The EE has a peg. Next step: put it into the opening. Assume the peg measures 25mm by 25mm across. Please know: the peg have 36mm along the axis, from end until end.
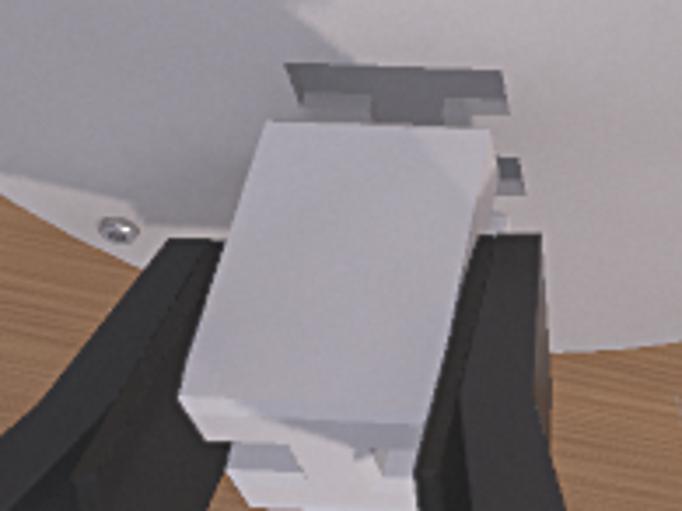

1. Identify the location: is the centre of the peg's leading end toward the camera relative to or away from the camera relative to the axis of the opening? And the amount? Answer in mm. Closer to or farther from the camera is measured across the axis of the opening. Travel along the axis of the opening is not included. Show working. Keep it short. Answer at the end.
Leading end at (400, 182), opening at (411, 133)
Gap along the axis ≈ 7.3 mm
Pushed straight in, it lands at (412, 132)
Its miss has a component of 0.3 px toward the camera
Scale that way ≈ 4.8 px/mm
Offset = 0.3 / 4.8 = 0.1 mm
Answer: Toward, 0.1 mm

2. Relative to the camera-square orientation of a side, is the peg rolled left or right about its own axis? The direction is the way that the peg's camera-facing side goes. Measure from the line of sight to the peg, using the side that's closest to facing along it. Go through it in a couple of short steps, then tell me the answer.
Across its leading end, its midline runs from (305, 178) to (495, 186)
Square to the camera, that would run from (303, 161) to (494, 203)
So it's rolled about 18° left
Answer: Left

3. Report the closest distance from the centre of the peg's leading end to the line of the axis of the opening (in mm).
0.1 mm
